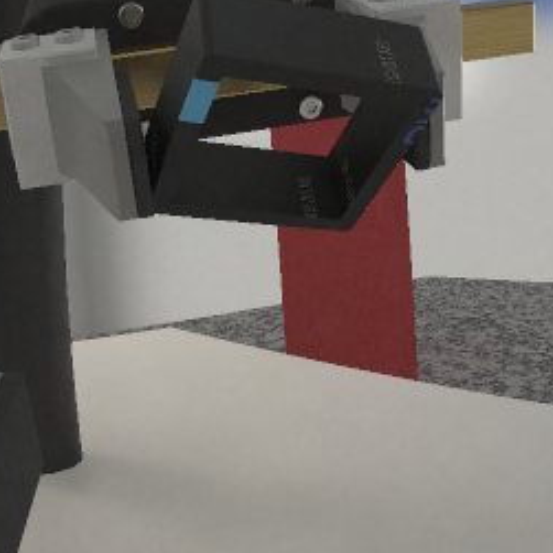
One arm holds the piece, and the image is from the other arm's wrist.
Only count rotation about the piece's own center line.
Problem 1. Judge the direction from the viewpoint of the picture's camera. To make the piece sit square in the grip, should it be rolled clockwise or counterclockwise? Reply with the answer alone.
counterclockwise
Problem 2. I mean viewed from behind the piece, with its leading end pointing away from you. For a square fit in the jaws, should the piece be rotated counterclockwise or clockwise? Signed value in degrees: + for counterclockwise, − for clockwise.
-16
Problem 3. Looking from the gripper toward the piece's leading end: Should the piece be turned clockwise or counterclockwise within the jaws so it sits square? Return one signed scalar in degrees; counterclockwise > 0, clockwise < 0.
-16
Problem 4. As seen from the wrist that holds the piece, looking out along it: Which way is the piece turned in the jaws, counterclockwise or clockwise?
counterclockwise
